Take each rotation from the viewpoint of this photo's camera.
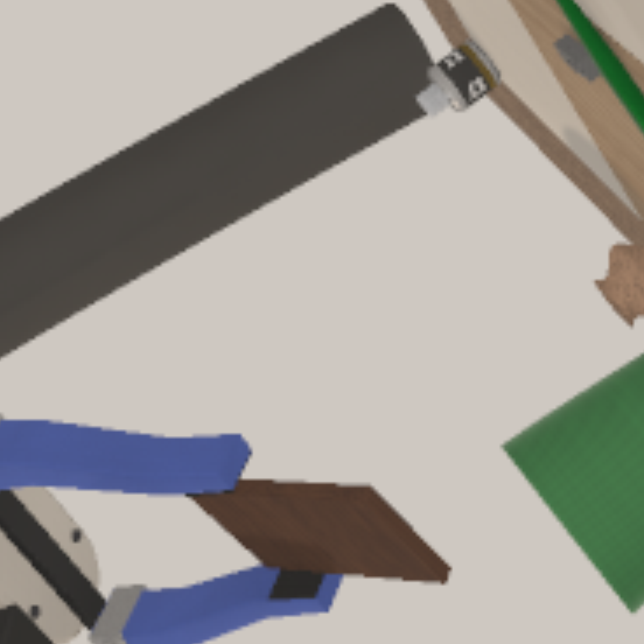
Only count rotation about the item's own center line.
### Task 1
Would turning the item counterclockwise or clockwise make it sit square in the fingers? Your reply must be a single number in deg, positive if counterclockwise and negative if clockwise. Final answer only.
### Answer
-10.7

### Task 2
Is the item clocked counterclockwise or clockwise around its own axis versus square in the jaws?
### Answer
Counterclockwise
